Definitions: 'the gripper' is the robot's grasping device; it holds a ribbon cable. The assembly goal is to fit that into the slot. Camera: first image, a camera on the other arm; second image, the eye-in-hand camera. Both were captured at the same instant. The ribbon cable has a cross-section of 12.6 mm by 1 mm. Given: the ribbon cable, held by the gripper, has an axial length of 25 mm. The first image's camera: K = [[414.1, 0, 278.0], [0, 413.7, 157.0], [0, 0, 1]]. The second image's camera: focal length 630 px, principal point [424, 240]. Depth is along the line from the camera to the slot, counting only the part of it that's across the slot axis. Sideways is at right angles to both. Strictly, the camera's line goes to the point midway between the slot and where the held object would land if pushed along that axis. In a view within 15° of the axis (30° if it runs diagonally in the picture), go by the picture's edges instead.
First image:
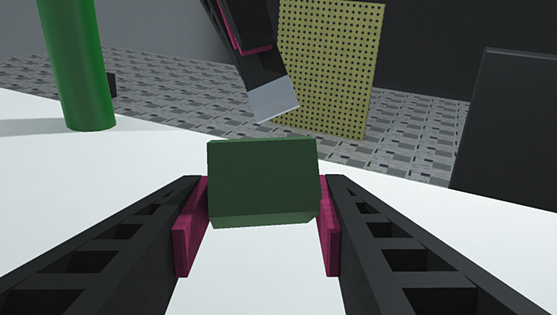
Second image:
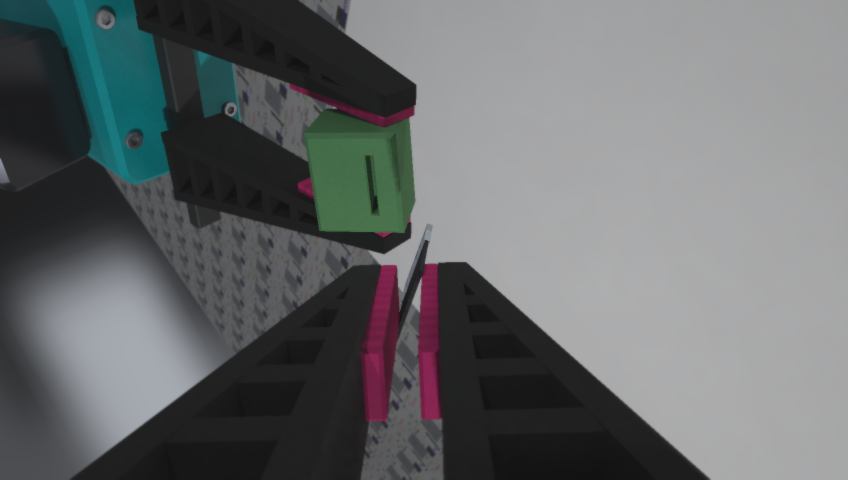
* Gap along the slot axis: 15 mm
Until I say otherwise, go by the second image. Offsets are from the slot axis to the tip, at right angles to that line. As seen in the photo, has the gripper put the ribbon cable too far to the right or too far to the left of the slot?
It has put it too far to the right.
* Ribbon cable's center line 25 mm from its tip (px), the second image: [407, 308]
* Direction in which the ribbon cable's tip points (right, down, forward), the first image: [0.30, 0.89, -0.33]
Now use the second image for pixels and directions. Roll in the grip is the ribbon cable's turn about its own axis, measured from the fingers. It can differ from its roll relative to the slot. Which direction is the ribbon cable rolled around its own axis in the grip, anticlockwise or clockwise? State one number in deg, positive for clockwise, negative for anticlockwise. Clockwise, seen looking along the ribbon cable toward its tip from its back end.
21
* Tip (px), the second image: [418, 254]
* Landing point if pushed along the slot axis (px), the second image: [429, 217]
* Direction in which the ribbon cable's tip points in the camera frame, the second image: [0.06, -0.30, 0.95]
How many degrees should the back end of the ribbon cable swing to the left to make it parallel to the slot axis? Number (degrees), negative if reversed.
0
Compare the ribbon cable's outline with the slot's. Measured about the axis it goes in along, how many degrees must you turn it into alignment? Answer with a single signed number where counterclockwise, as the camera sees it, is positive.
+21 degrees
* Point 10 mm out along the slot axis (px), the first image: [255, 115]
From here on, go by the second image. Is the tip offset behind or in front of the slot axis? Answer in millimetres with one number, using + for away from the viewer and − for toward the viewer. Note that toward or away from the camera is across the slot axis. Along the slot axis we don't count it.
2
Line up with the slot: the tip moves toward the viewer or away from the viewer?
Toward
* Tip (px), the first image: [278, 114]
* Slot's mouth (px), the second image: [371, 186]
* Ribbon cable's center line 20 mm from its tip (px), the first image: [257, 55]
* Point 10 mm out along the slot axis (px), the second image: [360, 208]
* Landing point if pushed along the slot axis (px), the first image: [282, 166]
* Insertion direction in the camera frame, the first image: [0.08, 0.96, -0.28]
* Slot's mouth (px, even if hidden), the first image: [257, 154]
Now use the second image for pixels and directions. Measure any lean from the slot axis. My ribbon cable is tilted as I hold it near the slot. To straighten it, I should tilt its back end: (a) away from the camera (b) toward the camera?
a
